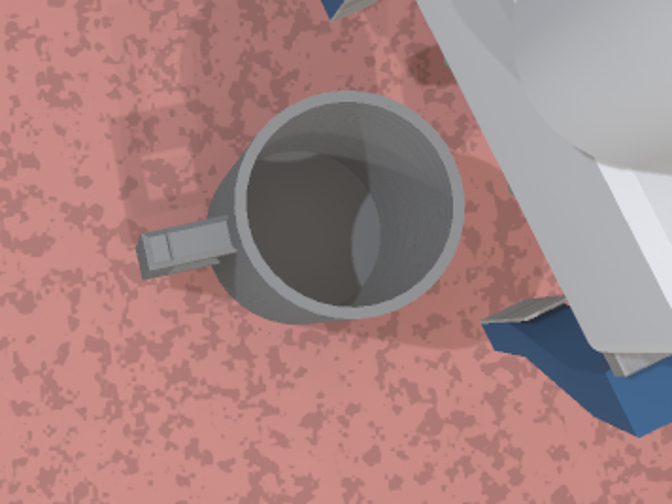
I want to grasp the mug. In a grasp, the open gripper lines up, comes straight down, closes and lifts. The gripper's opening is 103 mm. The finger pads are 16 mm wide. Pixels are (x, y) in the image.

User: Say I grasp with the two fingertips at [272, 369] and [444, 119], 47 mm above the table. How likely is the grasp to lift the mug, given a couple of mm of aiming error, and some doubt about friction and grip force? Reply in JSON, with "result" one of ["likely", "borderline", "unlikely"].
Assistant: {"result": "likely"}
